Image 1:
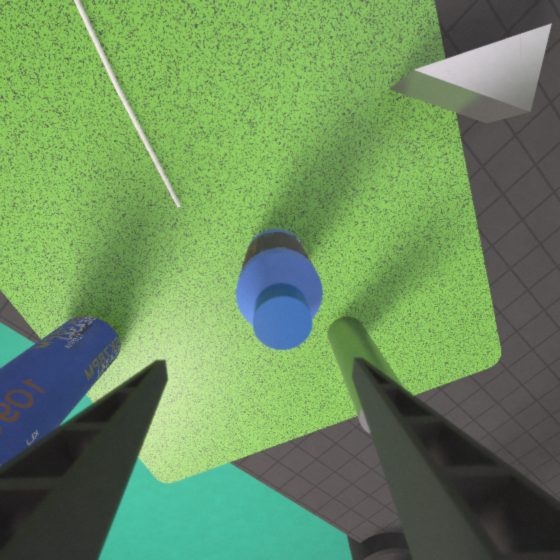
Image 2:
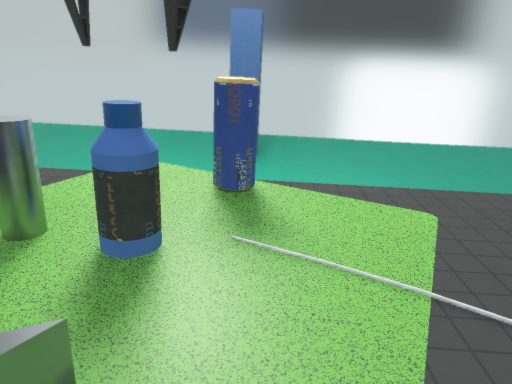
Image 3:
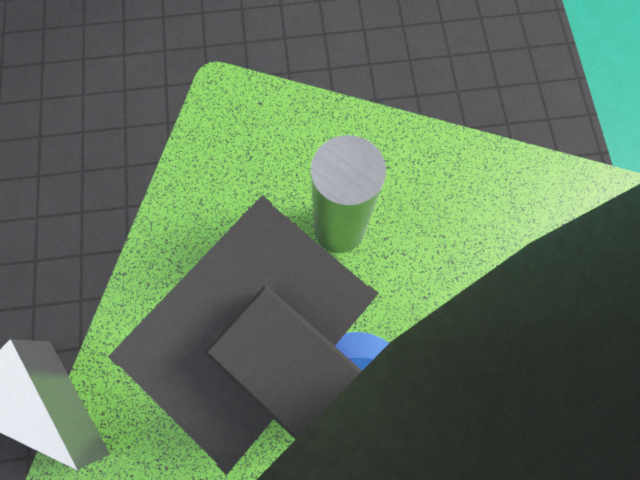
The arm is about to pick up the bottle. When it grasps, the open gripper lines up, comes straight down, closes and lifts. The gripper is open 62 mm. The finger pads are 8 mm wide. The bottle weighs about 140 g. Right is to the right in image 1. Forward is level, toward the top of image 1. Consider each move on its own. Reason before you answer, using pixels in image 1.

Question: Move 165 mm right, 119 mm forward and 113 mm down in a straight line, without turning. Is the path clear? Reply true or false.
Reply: Path of the gripper's tip: [261, 368] to [539, 73]
Height above the table: 158 mm to 45 mm
Nothing is in the way.
Answer: true

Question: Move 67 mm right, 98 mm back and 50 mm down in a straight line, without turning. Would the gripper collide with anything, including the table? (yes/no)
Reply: Path of the gripper's tip: [261, 368] to [374, 449]
Height above the table: 158 mm to 108 mm
Nothing is in the way.
Answer: no

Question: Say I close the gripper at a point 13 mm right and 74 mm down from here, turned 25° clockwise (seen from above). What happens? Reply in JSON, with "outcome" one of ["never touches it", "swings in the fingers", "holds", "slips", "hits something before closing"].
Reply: Open fingertips: [236, 267] and [332, 309]
Their height above the table: 83 mm
Way in: clear.
The fingers overlap it by 36 mm from their tips.
Width at the pads: 50 mm
Once gripped, the pads press on it about 20° from head-on.
Weight: about 140 g
Center of mass: [277, 277], 5 mm horizontally from the middle of where it's gripped
The pads can hold that.
Answer: {"outcome": "holds"}

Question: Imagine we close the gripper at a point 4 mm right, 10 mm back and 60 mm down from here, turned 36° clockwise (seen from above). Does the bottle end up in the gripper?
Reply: Open fingertips: [222, 285] and [314, 345]
Their height above the table: 98 mm
Way in: clear.
The fingers overlap it by 21 mm from their tips.
Width at the pads: 28 mm
Once gripped, the pads press on it about 5° from head-on.
Weight: about 140 g
Center of mass: [277, 277], 8 mm horizontally from the middle of where it's gripped
The pads can hold that.
Answer: Yes
